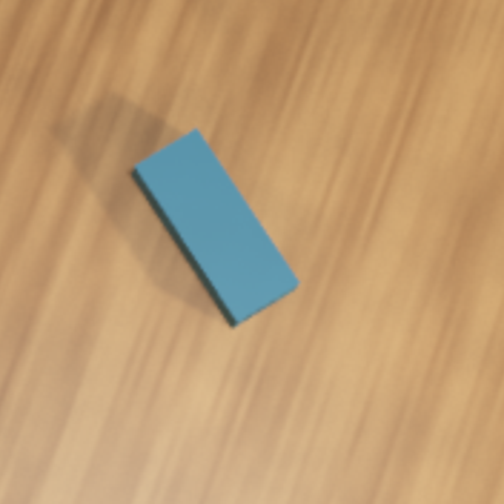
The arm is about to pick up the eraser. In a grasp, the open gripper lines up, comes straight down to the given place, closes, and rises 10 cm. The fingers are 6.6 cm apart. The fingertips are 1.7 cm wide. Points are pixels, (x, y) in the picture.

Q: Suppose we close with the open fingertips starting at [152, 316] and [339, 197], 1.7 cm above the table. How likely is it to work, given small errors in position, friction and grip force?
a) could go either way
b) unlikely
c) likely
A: b
